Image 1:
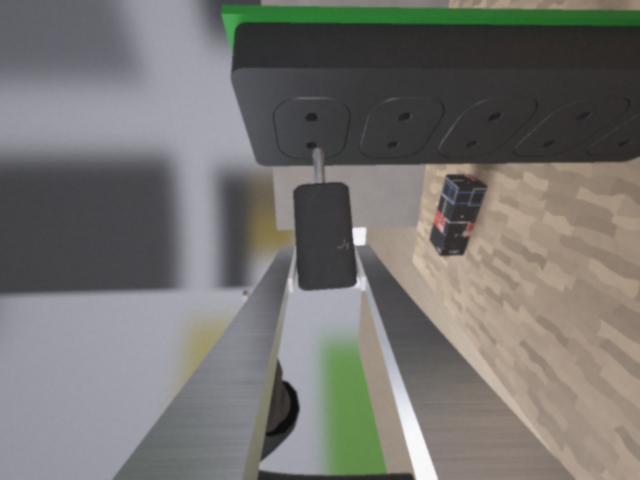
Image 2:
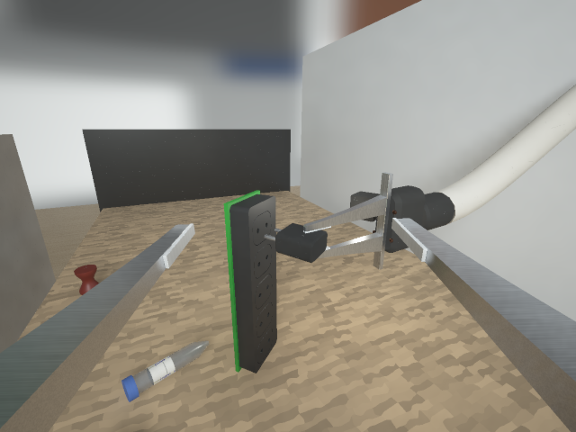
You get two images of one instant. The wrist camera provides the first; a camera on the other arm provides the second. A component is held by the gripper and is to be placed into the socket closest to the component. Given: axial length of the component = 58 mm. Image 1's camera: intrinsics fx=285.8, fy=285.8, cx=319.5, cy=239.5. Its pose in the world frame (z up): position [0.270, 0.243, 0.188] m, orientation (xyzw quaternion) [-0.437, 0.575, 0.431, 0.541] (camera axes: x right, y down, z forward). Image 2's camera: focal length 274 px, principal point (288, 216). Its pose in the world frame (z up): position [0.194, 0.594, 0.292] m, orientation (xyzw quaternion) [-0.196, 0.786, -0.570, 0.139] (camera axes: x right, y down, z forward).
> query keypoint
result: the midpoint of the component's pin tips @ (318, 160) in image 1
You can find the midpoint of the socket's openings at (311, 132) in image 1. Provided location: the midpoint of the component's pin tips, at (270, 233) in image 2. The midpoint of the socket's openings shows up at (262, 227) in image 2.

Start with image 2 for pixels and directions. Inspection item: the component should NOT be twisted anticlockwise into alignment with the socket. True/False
True

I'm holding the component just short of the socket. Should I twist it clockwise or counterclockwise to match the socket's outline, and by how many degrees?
Clockwise, 3 degrees.

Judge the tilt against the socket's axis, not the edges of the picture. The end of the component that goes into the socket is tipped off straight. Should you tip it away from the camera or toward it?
toward

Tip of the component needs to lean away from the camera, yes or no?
No

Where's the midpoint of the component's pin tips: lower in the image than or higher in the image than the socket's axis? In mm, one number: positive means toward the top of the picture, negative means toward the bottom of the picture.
-4.1

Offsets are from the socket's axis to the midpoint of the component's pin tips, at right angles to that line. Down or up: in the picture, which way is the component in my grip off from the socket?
down

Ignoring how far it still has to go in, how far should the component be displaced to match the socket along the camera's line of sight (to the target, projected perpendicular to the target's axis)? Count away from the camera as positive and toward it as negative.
+2.8 mm

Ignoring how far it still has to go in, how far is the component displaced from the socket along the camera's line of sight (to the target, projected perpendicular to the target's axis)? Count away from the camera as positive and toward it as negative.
-2.8 mm

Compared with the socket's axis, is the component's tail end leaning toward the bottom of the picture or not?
Yes

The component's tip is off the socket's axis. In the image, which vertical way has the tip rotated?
Up

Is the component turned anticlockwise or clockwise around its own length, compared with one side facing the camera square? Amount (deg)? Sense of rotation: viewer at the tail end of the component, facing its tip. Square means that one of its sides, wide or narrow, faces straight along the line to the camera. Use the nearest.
30 deg anticlockwise
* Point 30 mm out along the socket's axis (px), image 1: (313, 191)
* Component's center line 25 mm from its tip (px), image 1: (322, 212)
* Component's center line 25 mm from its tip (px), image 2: (290, 238)
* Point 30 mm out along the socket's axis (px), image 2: (287, 232)
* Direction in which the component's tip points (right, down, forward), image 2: [-0.86, -0.20, 0.48]
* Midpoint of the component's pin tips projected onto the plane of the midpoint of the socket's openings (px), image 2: (260, 231)
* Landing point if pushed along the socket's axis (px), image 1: (317, 138)

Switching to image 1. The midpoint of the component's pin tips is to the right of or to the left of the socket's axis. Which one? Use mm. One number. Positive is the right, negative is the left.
2.5

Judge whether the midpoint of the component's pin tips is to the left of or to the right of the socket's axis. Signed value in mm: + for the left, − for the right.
-2.5

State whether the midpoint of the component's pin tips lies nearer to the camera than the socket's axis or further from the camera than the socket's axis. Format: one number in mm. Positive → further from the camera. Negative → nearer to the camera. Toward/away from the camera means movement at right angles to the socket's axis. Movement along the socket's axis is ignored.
4.3

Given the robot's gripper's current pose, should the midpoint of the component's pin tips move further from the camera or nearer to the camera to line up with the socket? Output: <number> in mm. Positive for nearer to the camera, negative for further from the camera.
4.3

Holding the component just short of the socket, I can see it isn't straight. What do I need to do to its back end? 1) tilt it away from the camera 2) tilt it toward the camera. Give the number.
2

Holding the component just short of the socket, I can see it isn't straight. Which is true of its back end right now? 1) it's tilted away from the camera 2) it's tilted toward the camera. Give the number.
1
